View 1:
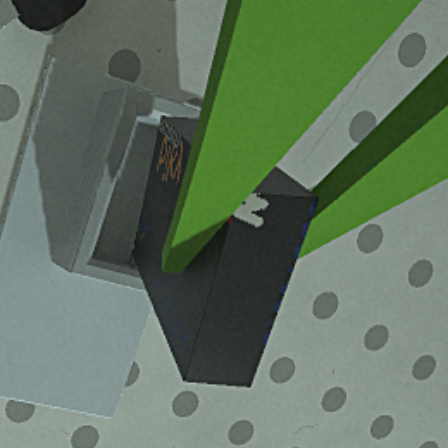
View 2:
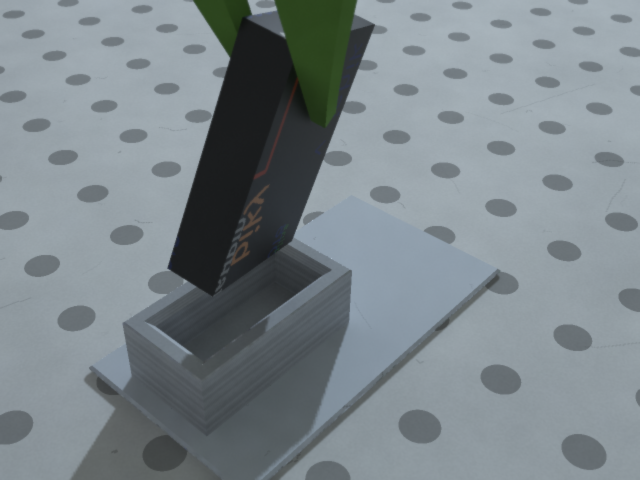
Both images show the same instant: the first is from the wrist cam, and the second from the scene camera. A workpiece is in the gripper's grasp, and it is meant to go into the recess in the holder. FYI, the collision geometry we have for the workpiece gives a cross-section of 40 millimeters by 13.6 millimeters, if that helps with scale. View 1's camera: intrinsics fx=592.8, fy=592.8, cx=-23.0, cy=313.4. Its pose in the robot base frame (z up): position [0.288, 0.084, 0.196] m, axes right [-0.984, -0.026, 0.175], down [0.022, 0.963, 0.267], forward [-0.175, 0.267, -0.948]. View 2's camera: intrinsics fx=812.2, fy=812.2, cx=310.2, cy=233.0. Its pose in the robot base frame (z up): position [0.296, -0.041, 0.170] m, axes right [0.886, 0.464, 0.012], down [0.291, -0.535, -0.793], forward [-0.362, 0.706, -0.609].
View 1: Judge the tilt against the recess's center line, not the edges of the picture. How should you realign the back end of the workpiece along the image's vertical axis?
Tilt it up
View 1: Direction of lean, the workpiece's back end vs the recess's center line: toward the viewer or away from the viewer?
toward
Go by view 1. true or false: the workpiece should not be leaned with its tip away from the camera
true
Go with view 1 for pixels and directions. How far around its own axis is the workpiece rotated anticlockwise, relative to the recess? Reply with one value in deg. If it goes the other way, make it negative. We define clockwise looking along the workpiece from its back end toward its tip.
13
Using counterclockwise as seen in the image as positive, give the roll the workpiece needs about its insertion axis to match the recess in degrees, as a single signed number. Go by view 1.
-13
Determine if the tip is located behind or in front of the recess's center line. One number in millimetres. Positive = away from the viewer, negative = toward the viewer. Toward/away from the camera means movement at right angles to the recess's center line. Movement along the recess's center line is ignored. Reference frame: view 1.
0
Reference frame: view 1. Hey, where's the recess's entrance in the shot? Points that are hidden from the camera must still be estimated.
[143, 196]
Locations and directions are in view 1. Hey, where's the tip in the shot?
[169, 191]
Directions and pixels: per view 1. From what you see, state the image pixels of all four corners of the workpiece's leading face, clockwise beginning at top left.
[161, 115], [213, 119], [177, 258], [131, 254]
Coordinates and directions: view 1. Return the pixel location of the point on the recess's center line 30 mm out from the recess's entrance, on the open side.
[195, 205]
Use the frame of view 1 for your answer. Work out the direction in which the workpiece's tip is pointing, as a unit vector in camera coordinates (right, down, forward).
[0.06, -0.49, 0.87]
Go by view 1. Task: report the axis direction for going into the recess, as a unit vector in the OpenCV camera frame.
[-0.17, -0.27, 0.95]
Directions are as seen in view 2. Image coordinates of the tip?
[233, 254]
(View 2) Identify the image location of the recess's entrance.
[241, 294]
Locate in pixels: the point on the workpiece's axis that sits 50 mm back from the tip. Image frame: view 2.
[295, 77]
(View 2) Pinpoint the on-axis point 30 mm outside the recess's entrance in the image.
[237, 204]
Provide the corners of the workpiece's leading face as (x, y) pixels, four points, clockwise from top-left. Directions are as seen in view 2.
[167, 268], [251, 217], [291, 241], [213, 297]
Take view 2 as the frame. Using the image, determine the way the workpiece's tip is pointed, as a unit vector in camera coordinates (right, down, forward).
[-0.32, 0.82, 0.48]
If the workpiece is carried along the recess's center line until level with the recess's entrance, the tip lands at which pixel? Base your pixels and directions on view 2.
[236, 300]
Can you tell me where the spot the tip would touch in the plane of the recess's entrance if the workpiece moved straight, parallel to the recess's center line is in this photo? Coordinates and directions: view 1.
[144, 187]
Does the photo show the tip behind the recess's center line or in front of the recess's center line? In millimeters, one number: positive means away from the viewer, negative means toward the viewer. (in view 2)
-2
